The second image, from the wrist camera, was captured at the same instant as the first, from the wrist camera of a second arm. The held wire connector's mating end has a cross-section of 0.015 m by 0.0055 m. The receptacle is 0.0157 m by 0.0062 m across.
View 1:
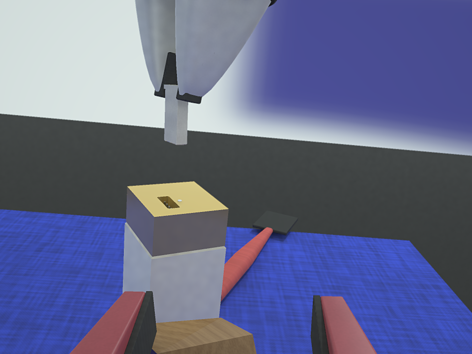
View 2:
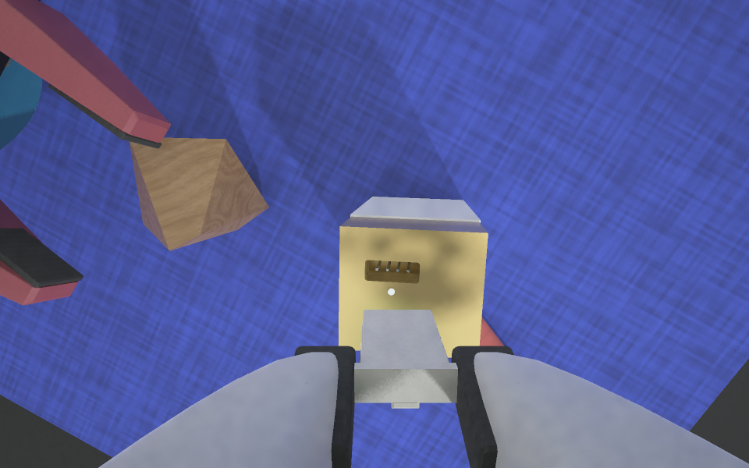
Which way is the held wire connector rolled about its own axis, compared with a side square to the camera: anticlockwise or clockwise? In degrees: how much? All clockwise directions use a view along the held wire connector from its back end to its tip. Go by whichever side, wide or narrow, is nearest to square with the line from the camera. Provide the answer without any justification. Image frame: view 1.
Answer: 23.7° anticlockwise
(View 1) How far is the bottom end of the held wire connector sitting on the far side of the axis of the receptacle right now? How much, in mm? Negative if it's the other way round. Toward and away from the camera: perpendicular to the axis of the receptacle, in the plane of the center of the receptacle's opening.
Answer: +4.3
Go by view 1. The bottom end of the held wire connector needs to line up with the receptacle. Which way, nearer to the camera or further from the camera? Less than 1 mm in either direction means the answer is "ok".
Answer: Nearer
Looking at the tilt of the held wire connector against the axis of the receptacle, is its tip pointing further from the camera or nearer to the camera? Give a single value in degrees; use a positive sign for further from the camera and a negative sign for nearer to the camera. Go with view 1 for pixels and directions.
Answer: -6.3
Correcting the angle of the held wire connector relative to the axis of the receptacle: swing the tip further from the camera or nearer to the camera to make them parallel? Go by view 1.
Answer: Further
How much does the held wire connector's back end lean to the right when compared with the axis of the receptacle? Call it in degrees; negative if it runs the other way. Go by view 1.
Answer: -2.0
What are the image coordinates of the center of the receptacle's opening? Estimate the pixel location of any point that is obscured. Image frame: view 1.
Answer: (168, 202)
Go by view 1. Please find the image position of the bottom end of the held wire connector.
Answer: (175, 142)
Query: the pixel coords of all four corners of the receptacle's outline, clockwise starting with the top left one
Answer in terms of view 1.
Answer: (156, 197), (168, 196), (180, 207), (168, 208)
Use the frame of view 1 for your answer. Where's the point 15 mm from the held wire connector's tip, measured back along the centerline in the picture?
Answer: (176, 110)
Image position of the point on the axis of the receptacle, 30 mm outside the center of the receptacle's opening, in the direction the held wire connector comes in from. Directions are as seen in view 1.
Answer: (171, 141)
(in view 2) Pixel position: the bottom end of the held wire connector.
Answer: (397, 320)
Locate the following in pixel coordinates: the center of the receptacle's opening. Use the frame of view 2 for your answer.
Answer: (392, 271)
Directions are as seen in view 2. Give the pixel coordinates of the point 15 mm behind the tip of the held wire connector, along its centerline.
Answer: (401, 352)
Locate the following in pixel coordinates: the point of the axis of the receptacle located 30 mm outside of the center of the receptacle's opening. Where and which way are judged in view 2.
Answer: (381, 308)
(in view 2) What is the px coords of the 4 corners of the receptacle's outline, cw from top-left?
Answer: (365, 259), (420, 262), (419, 283), (364, 280)
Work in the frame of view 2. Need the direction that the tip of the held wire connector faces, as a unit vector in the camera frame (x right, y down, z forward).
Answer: [0.00, -0.19, 0.98]
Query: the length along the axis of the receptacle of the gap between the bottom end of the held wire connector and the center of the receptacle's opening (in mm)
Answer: 28.7
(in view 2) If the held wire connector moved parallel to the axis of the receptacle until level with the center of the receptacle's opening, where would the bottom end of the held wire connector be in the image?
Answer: (403, 282)
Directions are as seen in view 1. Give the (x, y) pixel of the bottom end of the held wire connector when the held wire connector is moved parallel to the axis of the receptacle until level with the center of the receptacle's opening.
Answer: (171, 199)
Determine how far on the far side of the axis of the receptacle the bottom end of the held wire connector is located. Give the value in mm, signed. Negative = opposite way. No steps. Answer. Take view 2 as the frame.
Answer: +2.5
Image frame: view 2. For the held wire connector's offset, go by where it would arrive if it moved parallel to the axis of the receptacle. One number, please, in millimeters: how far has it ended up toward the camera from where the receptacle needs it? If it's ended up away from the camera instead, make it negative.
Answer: -2.5 mm
